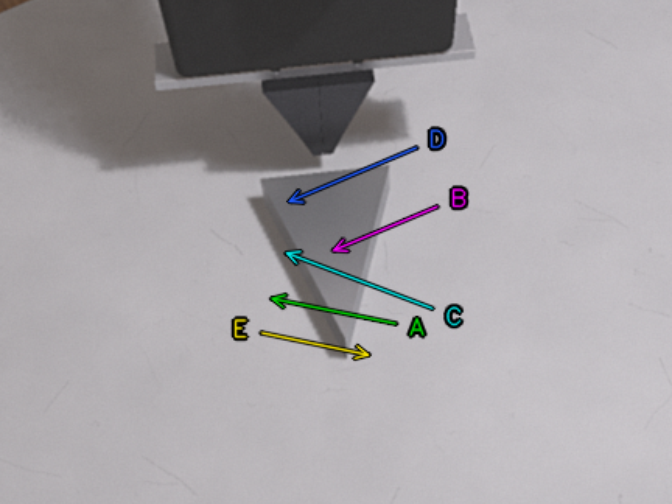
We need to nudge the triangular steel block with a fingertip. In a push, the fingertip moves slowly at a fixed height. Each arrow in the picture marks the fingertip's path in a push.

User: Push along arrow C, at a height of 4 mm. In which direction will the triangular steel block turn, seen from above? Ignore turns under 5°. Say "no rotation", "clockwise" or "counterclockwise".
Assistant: clockwise
